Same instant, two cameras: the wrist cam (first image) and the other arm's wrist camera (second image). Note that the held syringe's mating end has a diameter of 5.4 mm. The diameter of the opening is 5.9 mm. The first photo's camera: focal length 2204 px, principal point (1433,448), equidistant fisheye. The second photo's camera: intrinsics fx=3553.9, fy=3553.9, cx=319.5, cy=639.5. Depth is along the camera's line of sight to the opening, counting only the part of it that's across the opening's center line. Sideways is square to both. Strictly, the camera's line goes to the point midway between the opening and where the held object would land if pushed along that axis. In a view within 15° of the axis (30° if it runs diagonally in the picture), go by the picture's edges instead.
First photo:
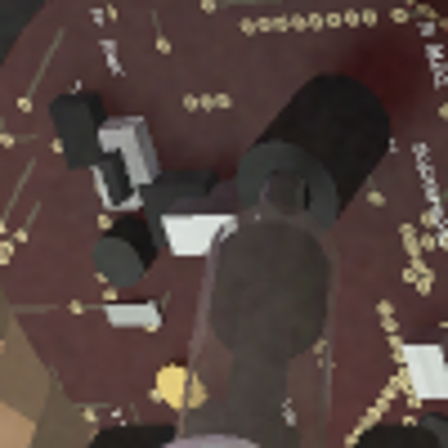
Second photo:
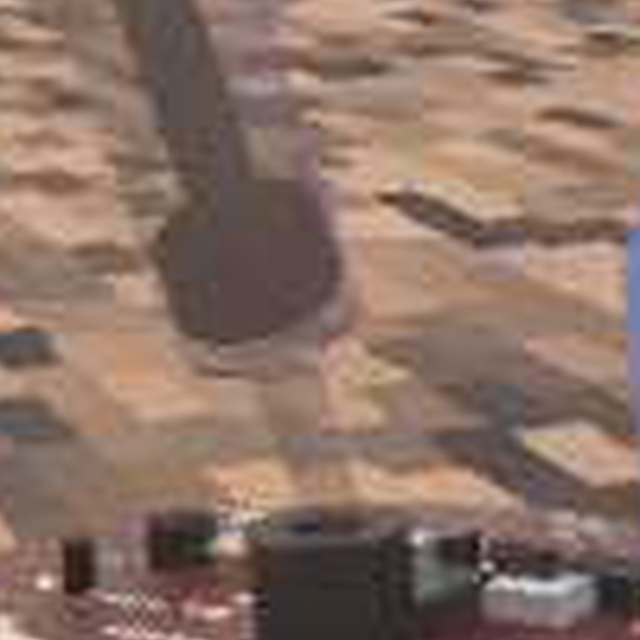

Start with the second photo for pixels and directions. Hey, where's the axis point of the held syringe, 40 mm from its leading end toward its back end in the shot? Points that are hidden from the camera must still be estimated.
(173,51)
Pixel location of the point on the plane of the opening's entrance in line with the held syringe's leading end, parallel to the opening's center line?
(336,528)
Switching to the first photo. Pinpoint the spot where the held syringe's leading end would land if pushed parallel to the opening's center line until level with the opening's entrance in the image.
(287,183)
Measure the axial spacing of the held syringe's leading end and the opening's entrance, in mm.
1.0 mm
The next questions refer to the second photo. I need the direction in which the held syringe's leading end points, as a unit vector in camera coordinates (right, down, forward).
[0.28, 0.78, 0.56]
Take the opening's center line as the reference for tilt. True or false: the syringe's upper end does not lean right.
true
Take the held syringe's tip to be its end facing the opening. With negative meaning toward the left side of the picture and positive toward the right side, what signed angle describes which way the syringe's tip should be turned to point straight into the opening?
-12°
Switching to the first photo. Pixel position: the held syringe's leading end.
(283,187)
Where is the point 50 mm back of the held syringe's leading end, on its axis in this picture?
(251,442)
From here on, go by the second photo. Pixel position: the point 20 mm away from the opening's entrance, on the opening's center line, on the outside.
(305,264)
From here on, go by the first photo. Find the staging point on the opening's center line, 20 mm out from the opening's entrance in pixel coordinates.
(208,295)
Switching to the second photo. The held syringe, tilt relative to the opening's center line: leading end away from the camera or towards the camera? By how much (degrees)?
away, 18°
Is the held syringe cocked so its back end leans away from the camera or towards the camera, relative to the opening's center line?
towards
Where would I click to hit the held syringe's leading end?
(335,516)
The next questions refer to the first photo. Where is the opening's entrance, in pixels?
(286,192)
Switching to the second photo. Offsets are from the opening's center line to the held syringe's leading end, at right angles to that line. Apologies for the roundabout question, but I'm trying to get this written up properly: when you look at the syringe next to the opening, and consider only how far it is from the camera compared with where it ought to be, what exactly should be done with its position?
Move it farther from the camera
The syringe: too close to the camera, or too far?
Too close
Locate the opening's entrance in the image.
(327,525)
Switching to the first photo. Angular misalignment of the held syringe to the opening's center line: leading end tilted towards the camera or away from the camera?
away
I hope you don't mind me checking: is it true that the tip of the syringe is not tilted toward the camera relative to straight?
Yes
